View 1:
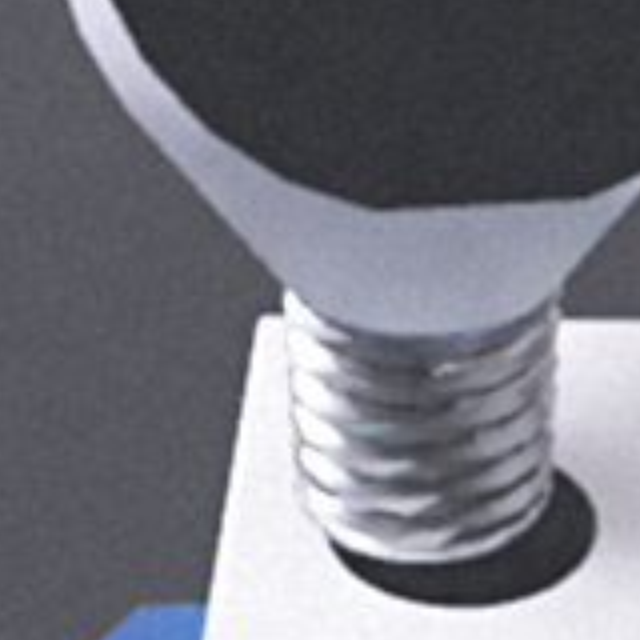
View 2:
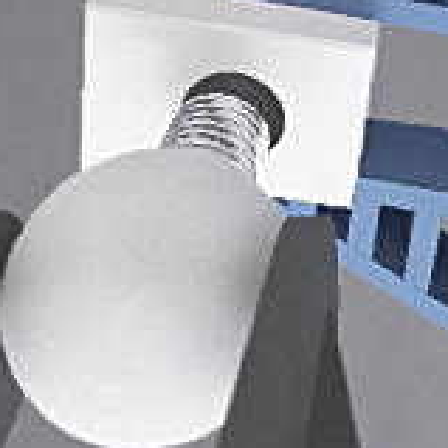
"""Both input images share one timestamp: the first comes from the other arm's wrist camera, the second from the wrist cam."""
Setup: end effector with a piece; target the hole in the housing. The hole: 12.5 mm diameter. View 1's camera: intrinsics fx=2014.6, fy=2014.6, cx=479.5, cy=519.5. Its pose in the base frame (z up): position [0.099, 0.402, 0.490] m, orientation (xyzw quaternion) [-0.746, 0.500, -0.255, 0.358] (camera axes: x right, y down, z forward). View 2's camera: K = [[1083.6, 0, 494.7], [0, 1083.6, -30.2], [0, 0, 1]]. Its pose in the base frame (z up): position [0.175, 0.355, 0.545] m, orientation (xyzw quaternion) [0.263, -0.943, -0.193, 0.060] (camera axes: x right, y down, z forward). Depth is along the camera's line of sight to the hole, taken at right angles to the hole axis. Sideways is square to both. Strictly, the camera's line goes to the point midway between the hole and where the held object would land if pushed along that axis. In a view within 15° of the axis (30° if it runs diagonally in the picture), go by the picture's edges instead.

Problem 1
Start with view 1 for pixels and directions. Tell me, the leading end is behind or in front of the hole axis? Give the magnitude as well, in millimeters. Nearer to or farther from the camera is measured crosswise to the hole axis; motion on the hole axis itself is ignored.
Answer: behind, 1.1 mm

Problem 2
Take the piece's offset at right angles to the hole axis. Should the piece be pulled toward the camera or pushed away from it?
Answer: pulled
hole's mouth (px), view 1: [461, 521]
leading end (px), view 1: [423, 486]
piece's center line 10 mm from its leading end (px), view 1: [422, 298]
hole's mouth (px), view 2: [233, 117]
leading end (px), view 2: [220, 134]
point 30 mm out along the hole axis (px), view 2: [165, 288]
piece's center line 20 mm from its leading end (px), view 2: [177, 241]
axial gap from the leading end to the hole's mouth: 1.1 mm
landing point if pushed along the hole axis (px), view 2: [223, 128]
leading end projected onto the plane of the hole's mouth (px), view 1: [423, 506]
